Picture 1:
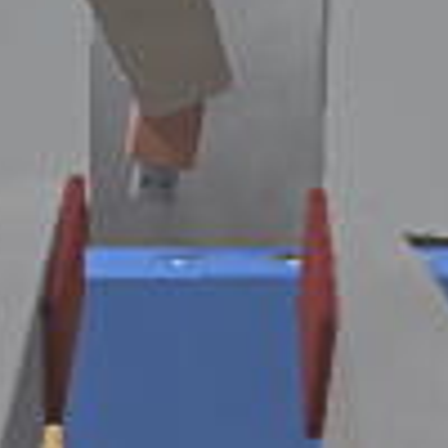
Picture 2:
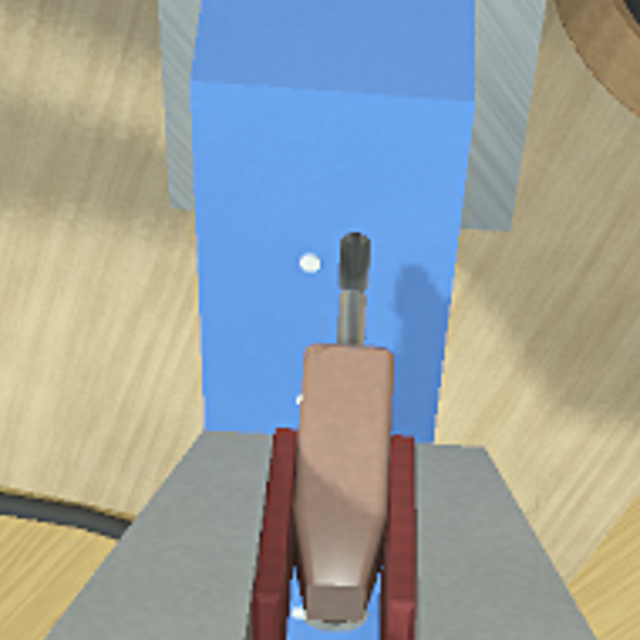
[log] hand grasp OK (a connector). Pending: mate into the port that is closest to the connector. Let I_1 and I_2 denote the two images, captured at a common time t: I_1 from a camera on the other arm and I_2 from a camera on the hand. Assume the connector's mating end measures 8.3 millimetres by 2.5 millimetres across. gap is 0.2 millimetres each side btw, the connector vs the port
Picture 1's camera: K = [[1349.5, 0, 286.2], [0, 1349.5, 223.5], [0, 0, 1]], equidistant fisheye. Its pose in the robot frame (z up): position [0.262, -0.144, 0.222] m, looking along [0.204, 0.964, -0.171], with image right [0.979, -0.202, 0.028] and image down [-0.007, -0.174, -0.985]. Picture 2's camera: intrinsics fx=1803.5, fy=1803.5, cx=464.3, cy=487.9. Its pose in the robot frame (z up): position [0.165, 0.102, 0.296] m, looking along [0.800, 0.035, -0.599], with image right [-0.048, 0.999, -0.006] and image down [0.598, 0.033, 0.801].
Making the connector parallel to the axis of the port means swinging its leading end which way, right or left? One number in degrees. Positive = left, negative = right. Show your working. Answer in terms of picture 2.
Leading end at (352, 312)
20 mm back along its center line: (340, 507)
If it were straight, that would be at (341, 486)
The difference has a component of 0.1 px right
At about 11.69 px/mm, that's 0.1 / 11.69 = 0.0 mm
Its tail end leans asin(0.0 / 20) = 0° that way
Final answer: 0
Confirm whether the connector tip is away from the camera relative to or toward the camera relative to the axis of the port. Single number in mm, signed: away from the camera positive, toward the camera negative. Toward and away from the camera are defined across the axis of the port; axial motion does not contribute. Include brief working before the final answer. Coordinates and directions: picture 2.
Picture 2: leading end at (352, 312), port at (354, 264)
Picture 1: leading end at (151, 201), port at (177, 259)
Let g be the gap along the axis, d the offset away from picture 2's camera, and s the offset to the right in picture 2
s ≈ 0.0 mm
In picture 2 it looks 4.3 mm out along the axis: 0.72 g + 0.69 d = 4.3
In picture 1 it looks -4.9 mm across the axis (right is positive): 1.0 d - 0.09 s = -4.9
Solving: g = 10.7 mm, d = -4.9 mm
Final answer: -4.9
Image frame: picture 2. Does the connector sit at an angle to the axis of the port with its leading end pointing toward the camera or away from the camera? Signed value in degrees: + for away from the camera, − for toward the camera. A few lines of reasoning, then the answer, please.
If it were straight, the connector would be seen about 48° from end-on
It's seen about 58° from end-on
Its tail end leans 58 - 48 = 10° away from the camera, so its leading end points toward the camera
Final answer: -10
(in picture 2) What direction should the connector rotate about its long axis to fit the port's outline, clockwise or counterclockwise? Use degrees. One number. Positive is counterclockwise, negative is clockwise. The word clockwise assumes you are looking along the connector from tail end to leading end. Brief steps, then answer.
Across its leading end, its midline runs from (338, 311) to (365, 312)
Matched to the port, that would run from (338, 311) to (365, 312)
So it's rolled about 0°
Final answer: 0
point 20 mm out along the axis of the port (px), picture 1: (179, 150)
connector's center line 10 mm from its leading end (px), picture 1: (161, 147)
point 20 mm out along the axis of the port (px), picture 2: (345, 424)
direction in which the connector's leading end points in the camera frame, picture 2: [0.02, -0.89, 0.45]
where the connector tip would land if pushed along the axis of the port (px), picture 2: (356, 228)
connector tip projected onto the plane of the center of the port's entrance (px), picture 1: (150, 259)
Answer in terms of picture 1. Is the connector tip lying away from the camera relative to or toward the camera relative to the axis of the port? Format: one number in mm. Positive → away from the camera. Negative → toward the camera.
-0.4
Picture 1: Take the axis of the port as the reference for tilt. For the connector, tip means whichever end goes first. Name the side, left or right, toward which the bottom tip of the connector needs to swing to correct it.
right
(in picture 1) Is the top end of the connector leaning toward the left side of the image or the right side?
Right side
